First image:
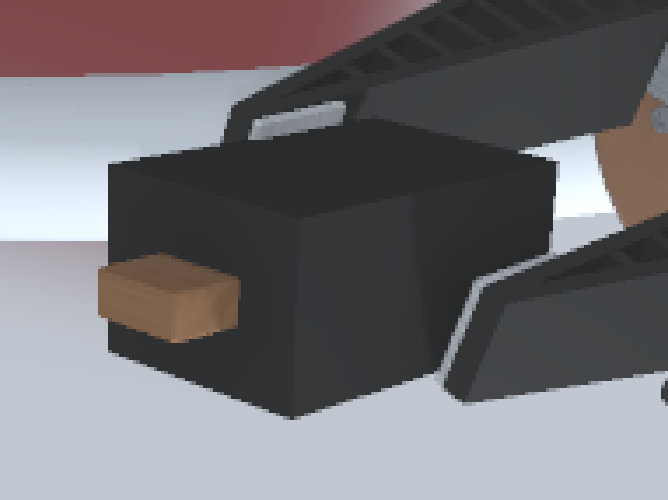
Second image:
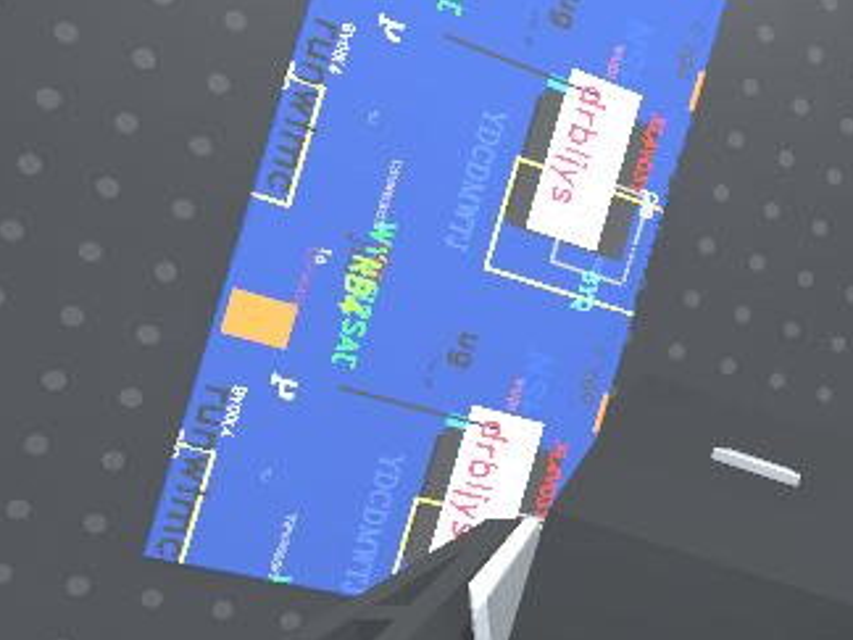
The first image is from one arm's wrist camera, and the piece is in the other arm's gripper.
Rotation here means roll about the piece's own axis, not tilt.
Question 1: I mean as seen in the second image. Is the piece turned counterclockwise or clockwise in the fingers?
Clockwise
